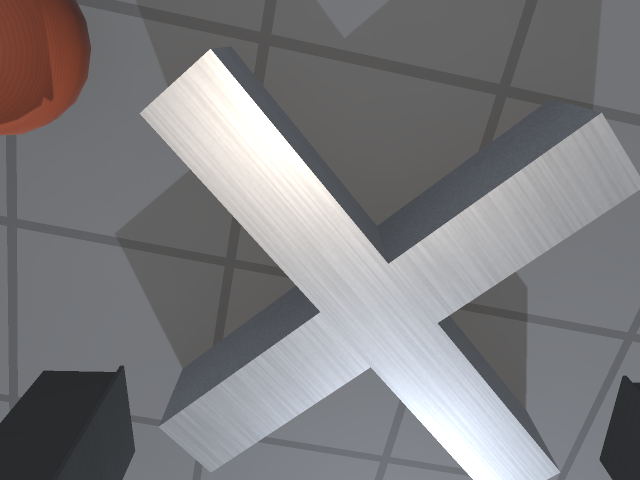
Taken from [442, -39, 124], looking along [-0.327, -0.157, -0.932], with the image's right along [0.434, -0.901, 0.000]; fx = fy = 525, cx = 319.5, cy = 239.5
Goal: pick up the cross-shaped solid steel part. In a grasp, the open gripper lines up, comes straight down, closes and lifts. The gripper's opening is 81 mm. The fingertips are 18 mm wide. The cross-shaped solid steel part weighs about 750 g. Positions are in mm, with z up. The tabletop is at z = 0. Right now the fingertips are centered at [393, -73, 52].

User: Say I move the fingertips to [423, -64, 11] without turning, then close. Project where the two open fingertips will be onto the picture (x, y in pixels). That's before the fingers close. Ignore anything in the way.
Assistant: [197, 168] and [566, 176]

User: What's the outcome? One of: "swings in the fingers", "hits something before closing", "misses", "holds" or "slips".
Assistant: hits something before closing

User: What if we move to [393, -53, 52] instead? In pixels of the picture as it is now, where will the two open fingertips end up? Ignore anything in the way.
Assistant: [10, 365] and [509, 375]

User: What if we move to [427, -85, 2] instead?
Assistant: [295, 180] and [632, 188]

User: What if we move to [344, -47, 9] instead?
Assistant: [34, 398] and [336, 404]

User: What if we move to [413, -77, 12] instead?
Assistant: [236, 233] and [590, 241]

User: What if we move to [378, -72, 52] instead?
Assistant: [100, 470] and [555, 478]
